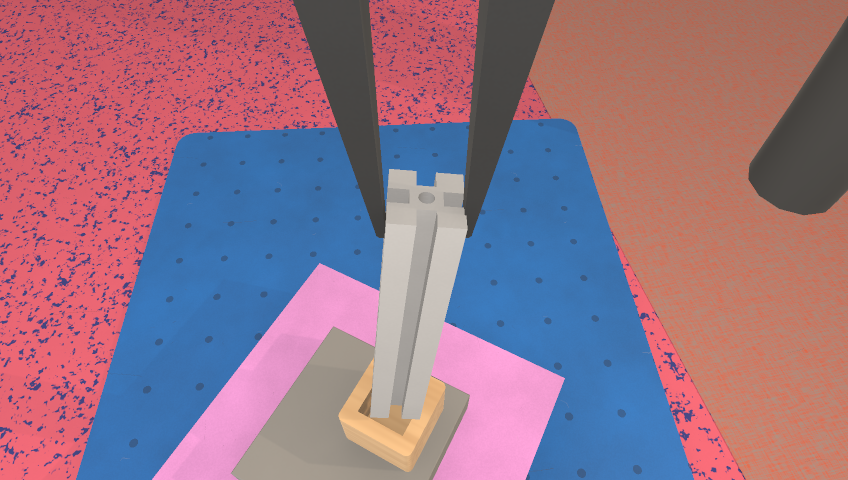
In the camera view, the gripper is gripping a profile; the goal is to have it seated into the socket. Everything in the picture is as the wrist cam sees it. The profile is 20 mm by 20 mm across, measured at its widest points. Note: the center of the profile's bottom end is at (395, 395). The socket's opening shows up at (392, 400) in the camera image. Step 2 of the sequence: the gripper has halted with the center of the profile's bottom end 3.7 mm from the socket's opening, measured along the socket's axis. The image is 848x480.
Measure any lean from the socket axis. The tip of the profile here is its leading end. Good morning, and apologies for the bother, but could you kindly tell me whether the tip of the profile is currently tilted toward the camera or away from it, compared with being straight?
Toward
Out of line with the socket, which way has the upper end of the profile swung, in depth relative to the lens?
Away from the lens
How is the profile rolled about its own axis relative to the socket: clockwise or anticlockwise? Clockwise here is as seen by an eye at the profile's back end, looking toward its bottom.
Anticlockwise
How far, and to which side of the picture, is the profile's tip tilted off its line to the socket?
7° to the left
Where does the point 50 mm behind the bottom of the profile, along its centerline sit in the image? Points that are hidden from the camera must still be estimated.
(405, 330)
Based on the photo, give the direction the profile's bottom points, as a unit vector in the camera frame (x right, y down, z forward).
[-0.11, 0.66, 0.74]
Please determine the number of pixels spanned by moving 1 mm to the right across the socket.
2.4
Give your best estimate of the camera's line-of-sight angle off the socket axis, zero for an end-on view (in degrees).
20 deg
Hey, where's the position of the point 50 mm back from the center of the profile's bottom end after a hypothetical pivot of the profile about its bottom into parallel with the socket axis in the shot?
(389, 342)
